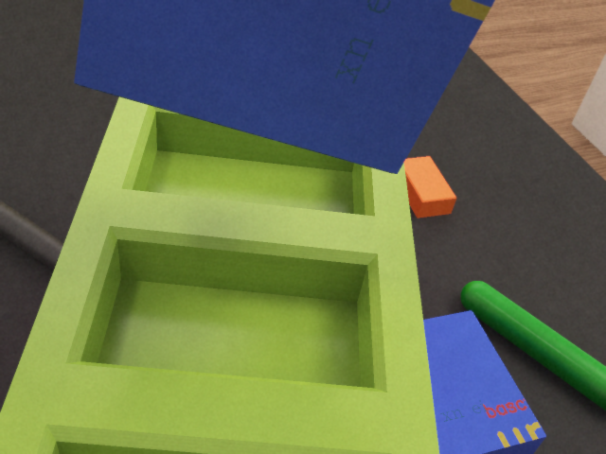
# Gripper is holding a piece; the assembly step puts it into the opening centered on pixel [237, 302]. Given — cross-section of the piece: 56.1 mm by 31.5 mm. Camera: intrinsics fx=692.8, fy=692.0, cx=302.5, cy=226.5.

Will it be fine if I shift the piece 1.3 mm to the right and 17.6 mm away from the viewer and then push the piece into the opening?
Not yet. That move goes the wrong way. Tilt the piece's rear end 11 degrees to the left, pivoting on its lower end. Move the piece 1.3 mm to the right and 17.6 mm toward the viewer. Then slide it straight in.

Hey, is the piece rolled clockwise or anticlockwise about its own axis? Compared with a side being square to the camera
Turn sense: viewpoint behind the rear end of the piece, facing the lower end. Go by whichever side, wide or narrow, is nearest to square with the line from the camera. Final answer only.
Anticlockwise
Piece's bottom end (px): (249, 83)
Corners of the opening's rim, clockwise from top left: (116, 233), (369, 259), (376, 382), (79, 355)
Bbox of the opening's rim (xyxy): [79, 233, 376, 382]
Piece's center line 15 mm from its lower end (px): (273, 11)
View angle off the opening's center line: 39 degrees
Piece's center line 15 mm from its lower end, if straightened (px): (255, 8)
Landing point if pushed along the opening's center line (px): (236, 242)
